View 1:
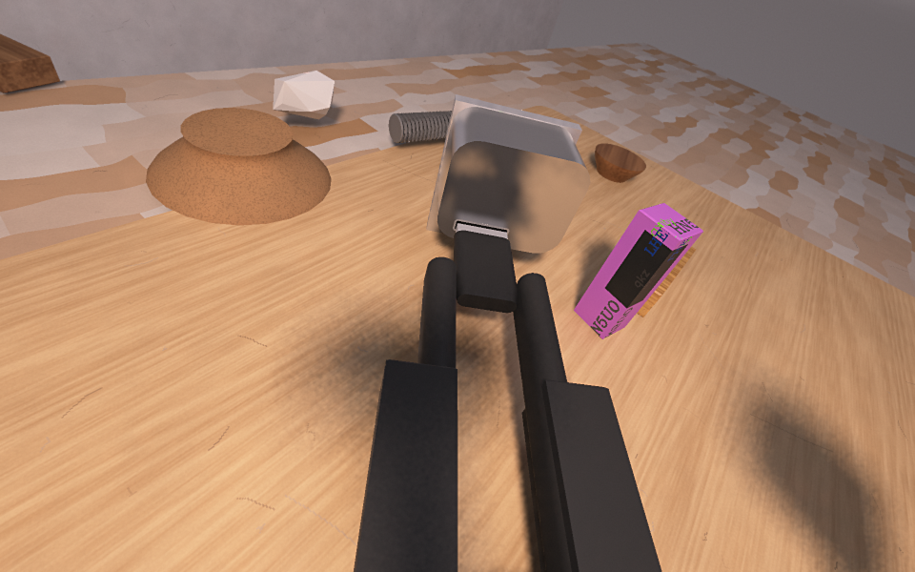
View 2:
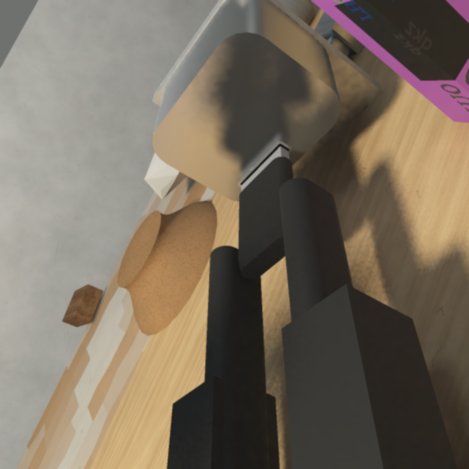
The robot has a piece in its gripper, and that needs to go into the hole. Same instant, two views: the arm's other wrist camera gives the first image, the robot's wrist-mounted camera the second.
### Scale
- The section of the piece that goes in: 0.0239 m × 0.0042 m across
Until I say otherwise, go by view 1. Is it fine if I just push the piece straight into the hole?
Yes. It's lined up and straight, so push it straight in.
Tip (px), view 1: [481, 231]
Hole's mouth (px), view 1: [481, 229]
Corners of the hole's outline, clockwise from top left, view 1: [456, 220], [507, 230], [504, 238], [454, 228]
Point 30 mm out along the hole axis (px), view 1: [484, 272]
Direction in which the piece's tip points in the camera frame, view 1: [0.00, -0.70, 0.71]
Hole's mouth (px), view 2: [264, 167]
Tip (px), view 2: [264, 169]
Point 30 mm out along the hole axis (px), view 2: [266, 221]
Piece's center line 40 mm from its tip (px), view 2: [267, 244]
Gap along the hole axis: 1 mm
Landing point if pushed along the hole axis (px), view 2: [264, 167]
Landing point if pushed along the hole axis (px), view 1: [481, 229]
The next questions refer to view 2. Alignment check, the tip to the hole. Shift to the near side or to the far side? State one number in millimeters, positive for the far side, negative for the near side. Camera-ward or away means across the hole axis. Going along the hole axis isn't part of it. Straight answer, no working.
0
